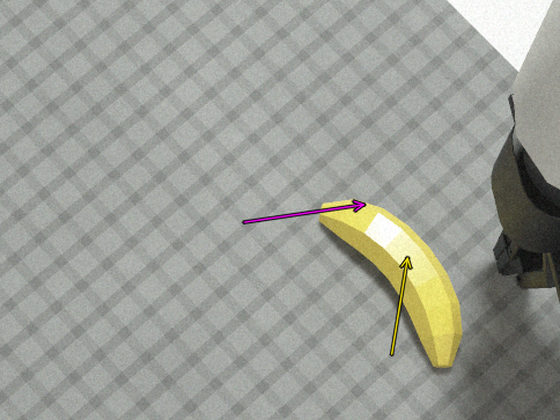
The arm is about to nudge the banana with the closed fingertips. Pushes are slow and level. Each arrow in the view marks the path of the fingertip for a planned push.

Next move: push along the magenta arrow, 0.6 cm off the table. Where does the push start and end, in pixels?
From (244, 222) to (363, 204)

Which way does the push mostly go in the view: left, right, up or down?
right

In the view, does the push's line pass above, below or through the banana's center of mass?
Above it

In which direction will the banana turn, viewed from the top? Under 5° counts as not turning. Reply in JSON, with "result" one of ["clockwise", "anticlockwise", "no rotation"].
{"result": "clockwise"}
